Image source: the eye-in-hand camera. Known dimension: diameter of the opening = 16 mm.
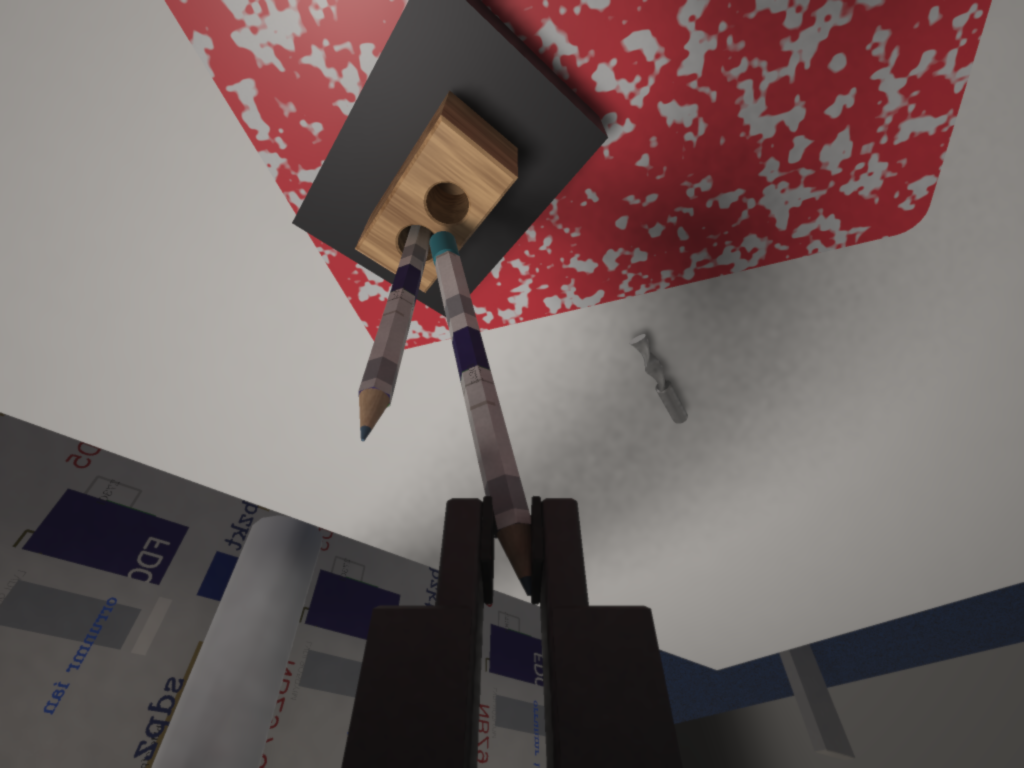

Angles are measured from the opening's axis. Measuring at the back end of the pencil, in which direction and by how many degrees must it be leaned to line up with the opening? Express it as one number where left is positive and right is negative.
+15°
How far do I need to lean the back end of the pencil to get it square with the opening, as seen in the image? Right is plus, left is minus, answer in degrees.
-15°
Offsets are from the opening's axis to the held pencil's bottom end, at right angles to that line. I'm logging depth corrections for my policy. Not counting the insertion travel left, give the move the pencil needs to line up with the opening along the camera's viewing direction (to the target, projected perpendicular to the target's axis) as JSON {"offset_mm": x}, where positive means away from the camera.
{"offset_mm": -8.7}
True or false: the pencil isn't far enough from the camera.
False
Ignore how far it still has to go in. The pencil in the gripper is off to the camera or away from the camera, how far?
Away from the camera, 8.7 mm.
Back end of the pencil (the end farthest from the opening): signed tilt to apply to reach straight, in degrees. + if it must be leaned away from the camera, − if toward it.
-4°
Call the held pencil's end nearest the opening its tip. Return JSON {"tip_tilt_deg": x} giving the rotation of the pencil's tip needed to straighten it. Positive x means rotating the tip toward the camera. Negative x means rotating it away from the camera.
{"tip_tilt_deg": -4}
